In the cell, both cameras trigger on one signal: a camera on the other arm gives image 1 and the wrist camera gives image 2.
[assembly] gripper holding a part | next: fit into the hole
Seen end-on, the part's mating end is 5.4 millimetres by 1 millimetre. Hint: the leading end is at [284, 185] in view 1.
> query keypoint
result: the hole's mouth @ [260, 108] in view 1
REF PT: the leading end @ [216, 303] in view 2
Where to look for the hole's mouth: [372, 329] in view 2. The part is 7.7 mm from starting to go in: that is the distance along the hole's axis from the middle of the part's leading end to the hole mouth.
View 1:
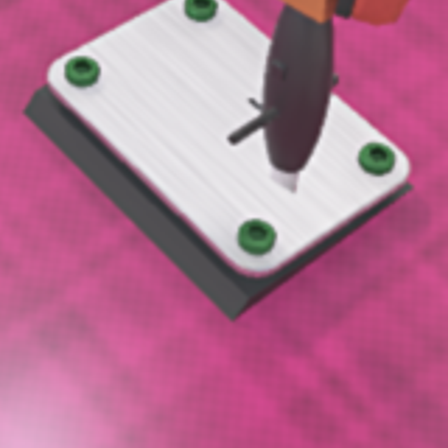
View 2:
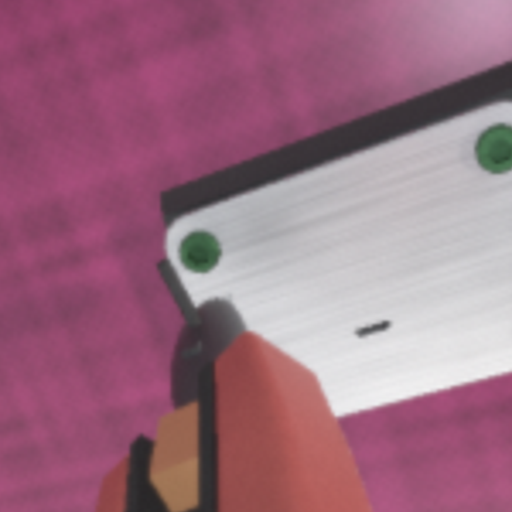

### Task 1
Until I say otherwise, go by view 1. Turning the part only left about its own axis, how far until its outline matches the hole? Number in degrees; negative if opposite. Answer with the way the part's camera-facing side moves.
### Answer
4
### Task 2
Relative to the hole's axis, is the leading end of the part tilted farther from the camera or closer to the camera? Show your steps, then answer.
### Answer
Leading end at [284, 185]
30 mm back along its center line: [304, 30]
If it were straight, that would be at [322, 51]
The difference has a component of 17.8 px farther from the camera
At about 4.94 px/mm, that's 17.8 / 4.94 = 3.6 mm
Its rear end leans asin(3.6 / 30) = 7° that way, so its leading end points closer to the camera
=> closer
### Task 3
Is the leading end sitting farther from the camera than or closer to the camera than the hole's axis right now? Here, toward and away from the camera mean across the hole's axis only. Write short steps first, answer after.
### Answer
View 1: leading end at [284, 185], hole at [260, 108]
View 2: leading end at [216, 303], hole at [372, 329]
Let g be the gap along the axis, d the offset away from view 1's camera, and s the offset to the right in view 1
s ≈ 6.9 mm
In view 1 it looks -10.9 mm out along the axis: 0.69 g + 0.73 d - 0.01 s = -10.9
In view 2 it looks -22.6 mm across the axis (right is positive): 0.87 d - 0.5 s = -22.6
Solving: g = 7.6 mm, d = -22.0 mm
=> closer
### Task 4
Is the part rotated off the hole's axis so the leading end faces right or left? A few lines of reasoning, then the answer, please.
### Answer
Leading end at [284, 185]
30 mm back along its center line: [304, 30]
If it were straight, that would be at [322, 51]
The difference has a component of 21.9 px left
At about 7.16 px/mm, that's 21.9 / 7.16 = 3.1 mm
Its rear end leans asin(3.1 / 30) = 6° that way, so its leading end points right
=> right
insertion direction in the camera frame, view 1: [-0.05, 0.62, 0.78]
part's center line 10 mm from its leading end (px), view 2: [214, 330]
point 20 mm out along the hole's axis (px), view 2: [364, 391]
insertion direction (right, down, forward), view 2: [0.20, -0.51, 0.83]
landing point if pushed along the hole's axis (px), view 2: [226, 283]
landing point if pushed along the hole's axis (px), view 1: [275, 215]
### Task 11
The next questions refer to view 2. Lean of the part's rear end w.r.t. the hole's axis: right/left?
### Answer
right
